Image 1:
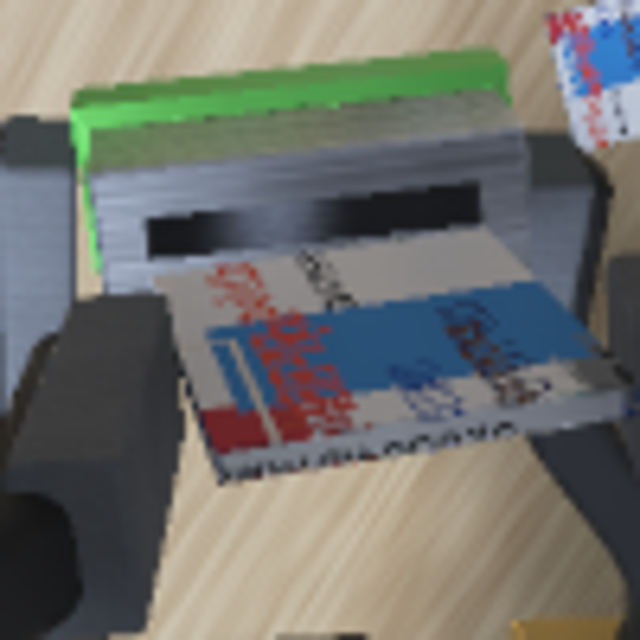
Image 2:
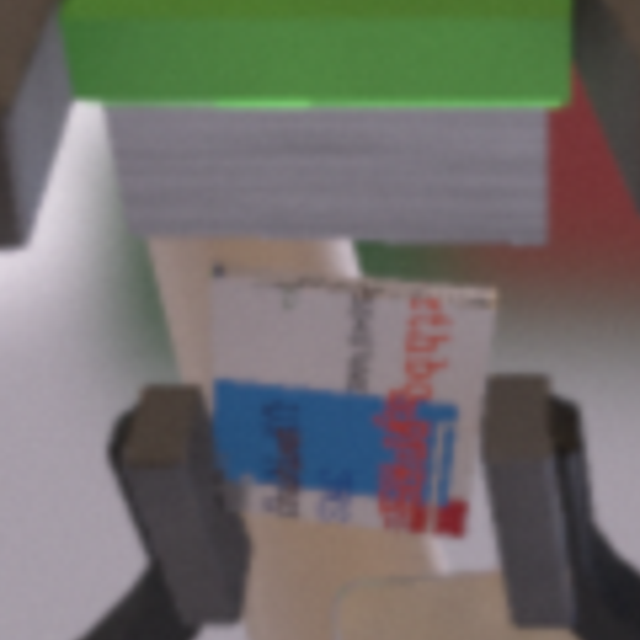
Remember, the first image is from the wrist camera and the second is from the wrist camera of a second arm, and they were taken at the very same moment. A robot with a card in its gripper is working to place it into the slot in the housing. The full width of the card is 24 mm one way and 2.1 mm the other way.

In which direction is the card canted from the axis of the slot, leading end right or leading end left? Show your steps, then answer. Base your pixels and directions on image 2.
Leading end at [352, 283]
30 mm back along its center line: [341, 503]
If it were straight, that would be at [374, 507]
The difference has a component of 32.6 px left
At about 10.42 px/mm, that's 32.6 / 10.42 = 3.1 mm
Its rear end leans asin(3.1 / 30) = 6° that way, so its leading end points right
So: Right
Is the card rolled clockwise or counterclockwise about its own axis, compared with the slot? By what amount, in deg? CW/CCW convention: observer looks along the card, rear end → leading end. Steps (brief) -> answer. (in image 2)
Across its leading end, its midline runs from [211, 269] to [495, 298]
Matched to the slot, that would run from [211, 269] to [495, 298]
So it's rolled about 0°
So: 0 degrees
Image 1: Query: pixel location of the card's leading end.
[322, 265]
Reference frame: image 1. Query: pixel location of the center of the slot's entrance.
[315, 221]
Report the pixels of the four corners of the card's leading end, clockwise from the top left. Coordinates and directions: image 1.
[150, 275], [485, 227], [486, 255], [154, 303]
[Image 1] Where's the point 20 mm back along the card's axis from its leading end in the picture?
[385, 360]
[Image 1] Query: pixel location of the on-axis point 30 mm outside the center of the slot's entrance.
[356, 363]
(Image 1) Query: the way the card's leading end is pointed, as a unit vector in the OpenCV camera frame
[-0.23, -0.36, 0.90]
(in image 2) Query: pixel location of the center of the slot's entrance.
[340, 197]
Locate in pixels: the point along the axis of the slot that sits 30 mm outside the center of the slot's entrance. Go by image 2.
[364, 439]
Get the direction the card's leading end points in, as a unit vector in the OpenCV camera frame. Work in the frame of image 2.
[0.00, -0.79, -0.62]
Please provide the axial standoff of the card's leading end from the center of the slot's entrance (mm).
9.4
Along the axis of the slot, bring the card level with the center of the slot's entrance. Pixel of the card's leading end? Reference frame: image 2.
[343, 200]
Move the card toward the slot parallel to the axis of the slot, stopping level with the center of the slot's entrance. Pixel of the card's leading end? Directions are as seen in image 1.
[311, 226]
